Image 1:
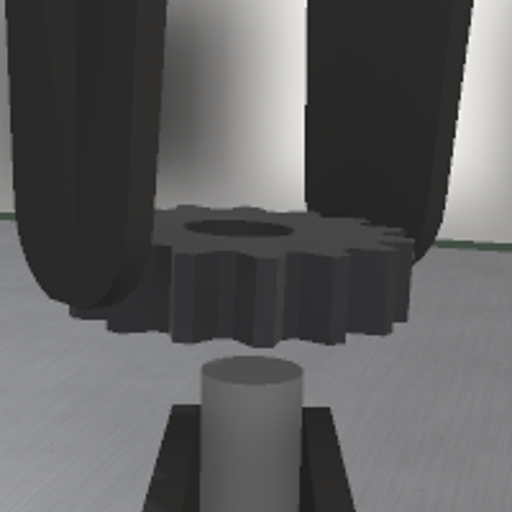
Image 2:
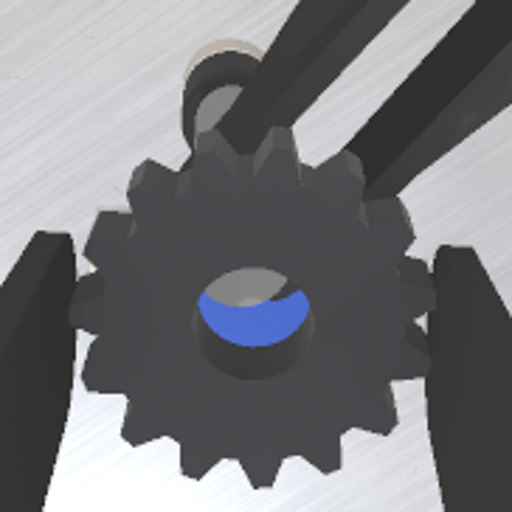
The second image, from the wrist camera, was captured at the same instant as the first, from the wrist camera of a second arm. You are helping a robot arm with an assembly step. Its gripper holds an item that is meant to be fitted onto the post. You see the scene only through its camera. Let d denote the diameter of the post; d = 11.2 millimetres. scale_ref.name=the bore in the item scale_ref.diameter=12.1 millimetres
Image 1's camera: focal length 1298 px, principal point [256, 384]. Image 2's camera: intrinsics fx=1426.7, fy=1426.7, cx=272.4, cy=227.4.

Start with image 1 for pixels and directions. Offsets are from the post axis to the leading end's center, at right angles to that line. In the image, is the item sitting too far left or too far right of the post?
Left

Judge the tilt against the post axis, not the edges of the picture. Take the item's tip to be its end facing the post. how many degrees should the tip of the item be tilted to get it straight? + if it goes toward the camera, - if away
-2°

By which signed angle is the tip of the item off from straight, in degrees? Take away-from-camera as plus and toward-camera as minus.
-2°

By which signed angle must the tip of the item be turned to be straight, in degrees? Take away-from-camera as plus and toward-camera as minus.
+2°
